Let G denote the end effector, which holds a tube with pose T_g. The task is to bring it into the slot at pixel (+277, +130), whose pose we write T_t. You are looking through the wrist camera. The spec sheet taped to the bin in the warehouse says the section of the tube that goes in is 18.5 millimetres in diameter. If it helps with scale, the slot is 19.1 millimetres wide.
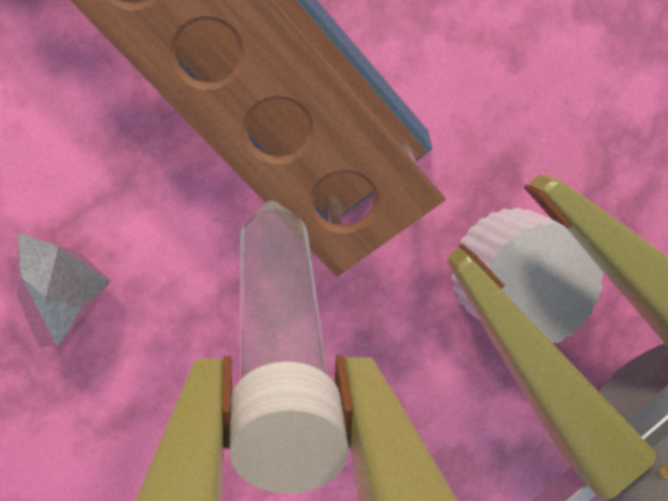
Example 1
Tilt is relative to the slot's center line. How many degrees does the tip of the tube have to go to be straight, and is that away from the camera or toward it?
4°, away from the camera

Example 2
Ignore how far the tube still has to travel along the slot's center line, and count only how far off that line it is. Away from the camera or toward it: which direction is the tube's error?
Away from the camera.

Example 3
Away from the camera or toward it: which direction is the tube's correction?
Toward the camera.

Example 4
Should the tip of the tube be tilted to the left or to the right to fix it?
The tip should be tilted to the right.

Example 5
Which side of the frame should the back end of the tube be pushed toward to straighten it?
Left
